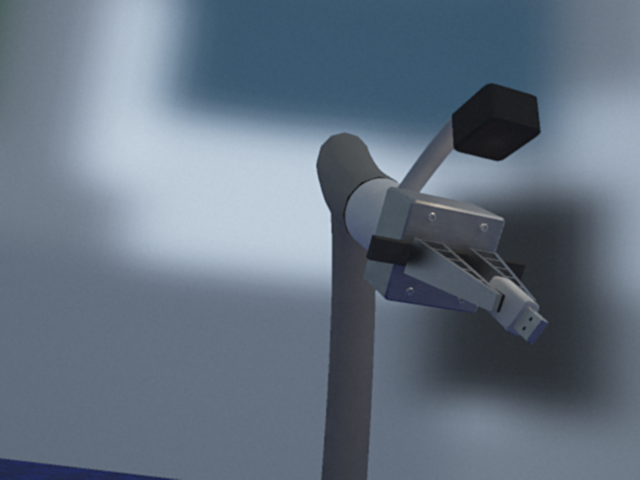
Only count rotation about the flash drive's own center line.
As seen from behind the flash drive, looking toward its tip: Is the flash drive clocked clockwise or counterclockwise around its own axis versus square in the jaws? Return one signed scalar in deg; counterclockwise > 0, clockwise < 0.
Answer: 16
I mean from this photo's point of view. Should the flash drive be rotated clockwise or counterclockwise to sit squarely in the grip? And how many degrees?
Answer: counterclockwise, 16 degrees
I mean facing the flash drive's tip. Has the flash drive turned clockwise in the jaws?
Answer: yes
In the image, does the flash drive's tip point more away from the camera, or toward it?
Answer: toward
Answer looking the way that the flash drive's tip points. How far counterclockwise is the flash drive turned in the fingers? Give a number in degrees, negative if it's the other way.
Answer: 16
